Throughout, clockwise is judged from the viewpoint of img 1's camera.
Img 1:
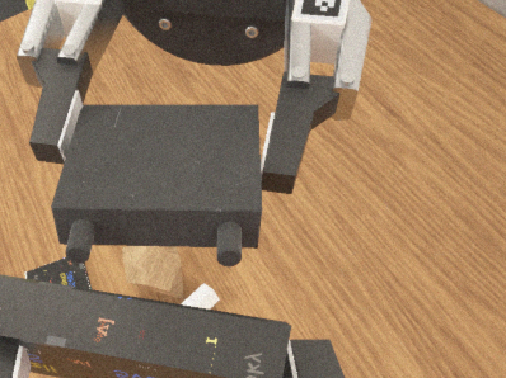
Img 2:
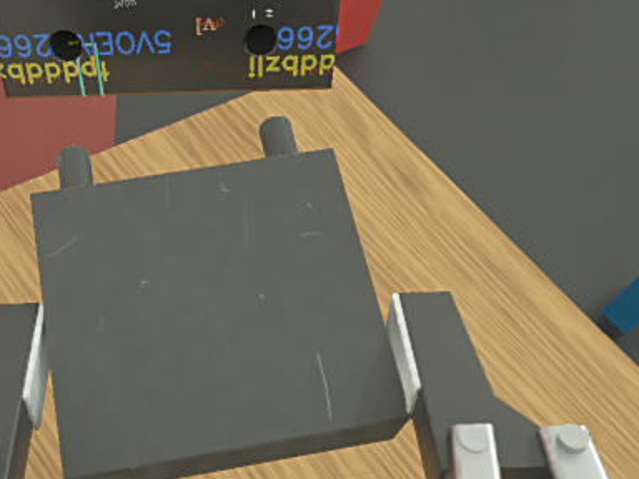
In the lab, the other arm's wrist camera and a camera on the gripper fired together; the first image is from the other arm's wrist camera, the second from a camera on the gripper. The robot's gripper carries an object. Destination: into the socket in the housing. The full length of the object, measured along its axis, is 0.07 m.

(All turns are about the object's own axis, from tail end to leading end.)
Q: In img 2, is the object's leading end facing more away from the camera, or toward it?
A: Away
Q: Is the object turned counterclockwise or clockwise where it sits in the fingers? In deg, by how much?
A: 2 degrees counterclockwise
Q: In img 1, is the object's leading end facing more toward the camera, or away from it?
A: Toward
